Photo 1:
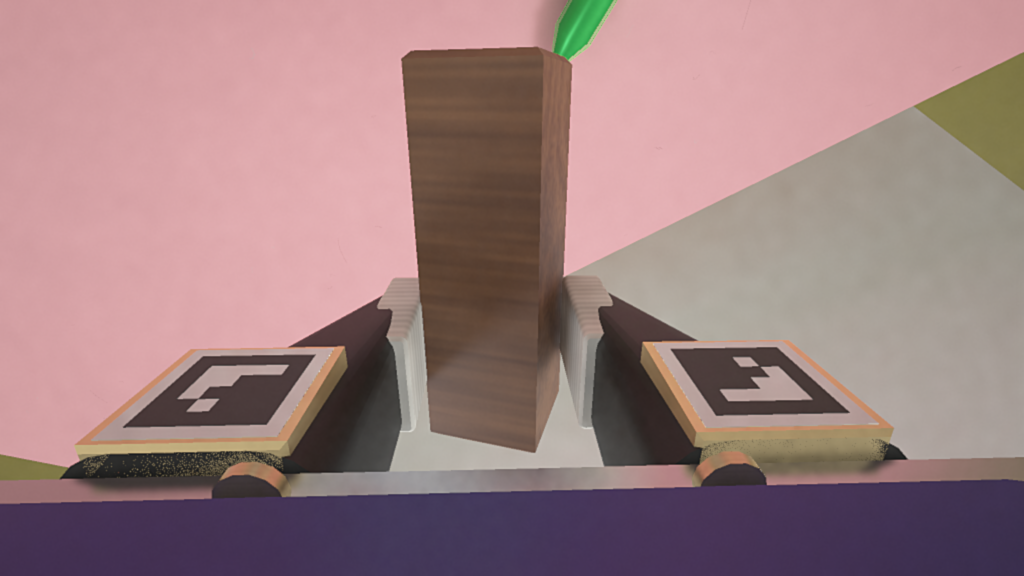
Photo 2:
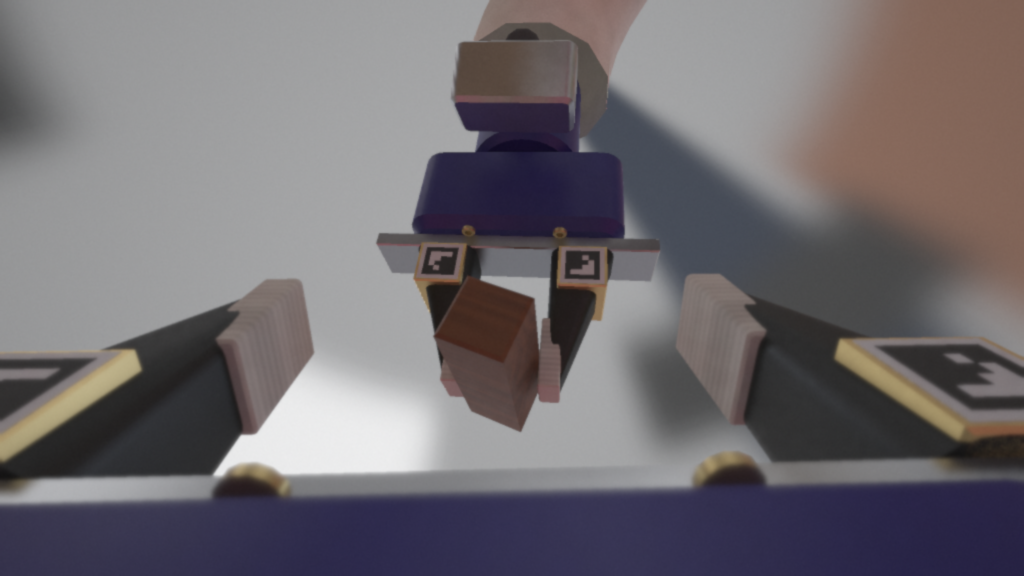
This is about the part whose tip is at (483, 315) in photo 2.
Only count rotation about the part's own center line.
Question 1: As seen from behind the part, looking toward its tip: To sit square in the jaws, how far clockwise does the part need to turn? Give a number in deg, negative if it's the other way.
18.6
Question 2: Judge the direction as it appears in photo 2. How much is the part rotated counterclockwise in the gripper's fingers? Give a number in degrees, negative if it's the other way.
-18.6
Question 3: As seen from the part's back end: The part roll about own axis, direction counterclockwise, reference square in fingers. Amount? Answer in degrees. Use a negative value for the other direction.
18.6
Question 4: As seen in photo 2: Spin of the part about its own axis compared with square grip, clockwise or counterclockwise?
Clockwise
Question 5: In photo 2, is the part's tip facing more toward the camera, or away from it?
Toward
